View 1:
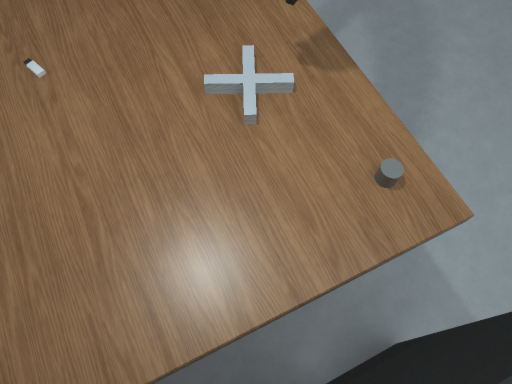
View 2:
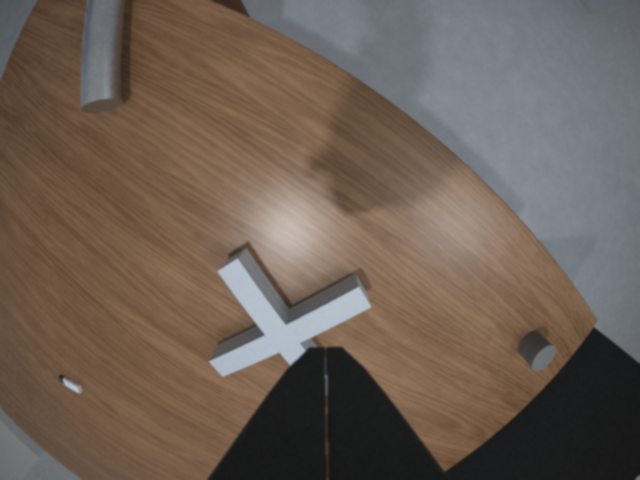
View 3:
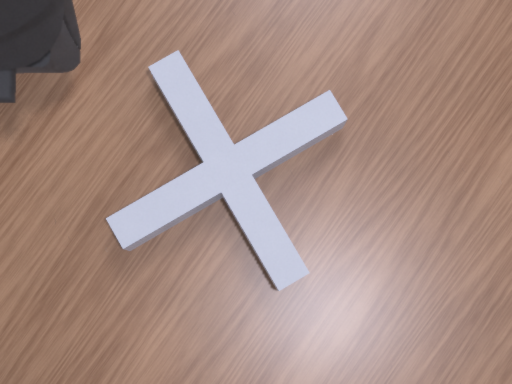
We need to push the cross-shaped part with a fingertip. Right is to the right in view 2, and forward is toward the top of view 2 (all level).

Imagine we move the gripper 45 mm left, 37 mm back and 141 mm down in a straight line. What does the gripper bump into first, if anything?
The cross-shaped part
